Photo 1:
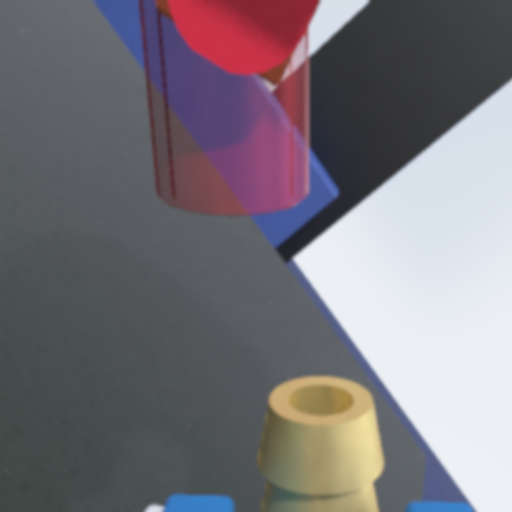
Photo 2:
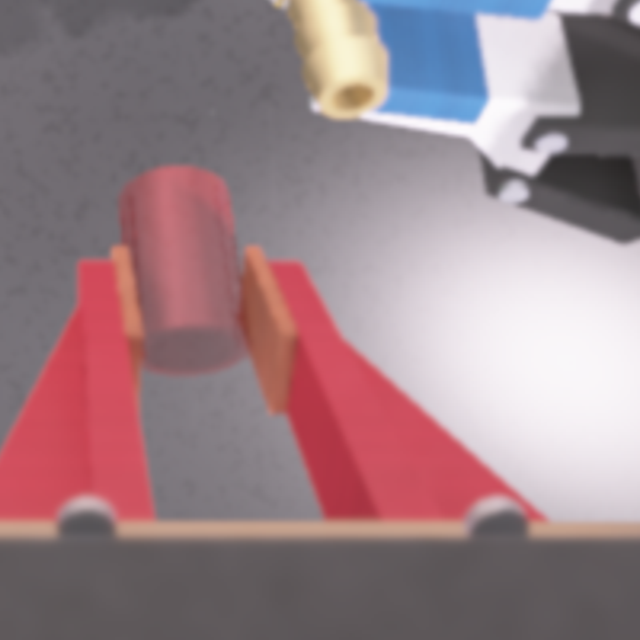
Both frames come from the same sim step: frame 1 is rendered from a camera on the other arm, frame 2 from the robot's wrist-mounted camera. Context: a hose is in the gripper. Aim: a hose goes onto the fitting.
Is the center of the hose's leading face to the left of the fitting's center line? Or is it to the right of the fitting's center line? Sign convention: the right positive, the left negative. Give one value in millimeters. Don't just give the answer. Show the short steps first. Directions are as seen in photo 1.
Leading end at (232, 192), fitting at (321, 399)
Gap along the axis ≈ 10.6 mm
Pushed straight on, it lands at (237, 289)
Its miss has a component of 81.3 px to the left
Scale that way ≈ 9.43 px/mm
Offset = 81.3 / 9.43 = 8.6 mm
Answer: -8.6

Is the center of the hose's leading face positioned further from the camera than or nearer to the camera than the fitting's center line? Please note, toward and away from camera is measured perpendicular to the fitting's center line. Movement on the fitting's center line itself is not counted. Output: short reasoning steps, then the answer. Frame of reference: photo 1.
Photo 1: leading end at (232, 192), fitting at (321, 399)
Photo 2: leading end at (173, 196), fitting at (352, 97)
Let g be the gap along the axis, d the offset away from photo 1's camera, and s the offset to the right in photo 1
s ≈ -8.6 mm
In photo 1 it looks 21.7 mm out along the axis: 0.89 g + 0.45 d + 0.02 s = 21.7
In photo 2 it looks -28.7 mm across the axis (right is positive): -0.94 d + 0.34 s = -28.7
Solving: g = 10.7 mm, d = 27.4 mm
Answer: further
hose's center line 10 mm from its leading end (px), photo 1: (228, 88)
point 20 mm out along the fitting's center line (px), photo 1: (324, 174)
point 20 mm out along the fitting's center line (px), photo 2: (382, 209)
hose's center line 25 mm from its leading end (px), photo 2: (189, 348)
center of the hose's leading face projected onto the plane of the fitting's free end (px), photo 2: (166, 141)

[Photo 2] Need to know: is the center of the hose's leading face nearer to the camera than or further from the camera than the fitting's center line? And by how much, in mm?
further, 2.2 mm
